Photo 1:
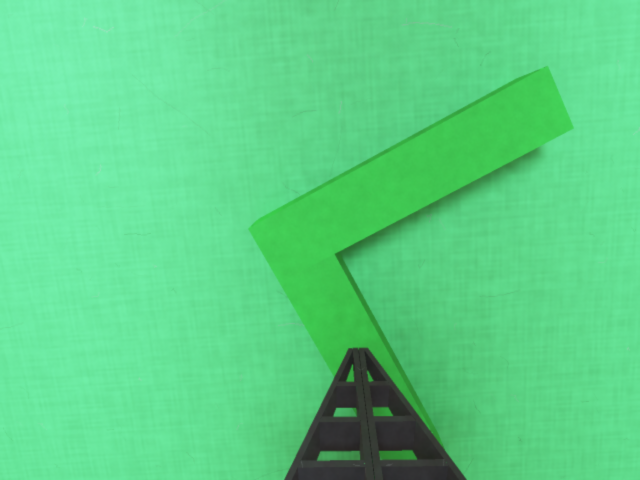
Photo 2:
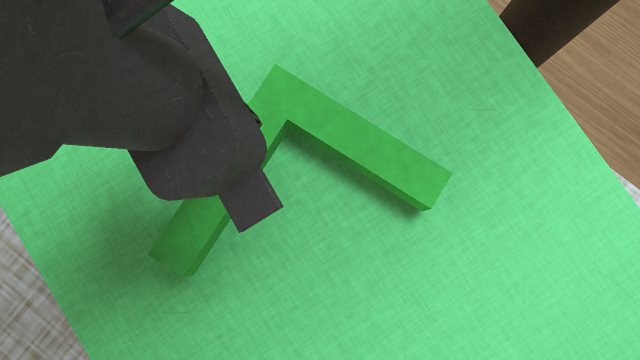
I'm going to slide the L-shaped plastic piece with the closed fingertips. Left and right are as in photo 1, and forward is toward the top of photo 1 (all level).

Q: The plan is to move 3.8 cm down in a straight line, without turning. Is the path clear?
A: Yes
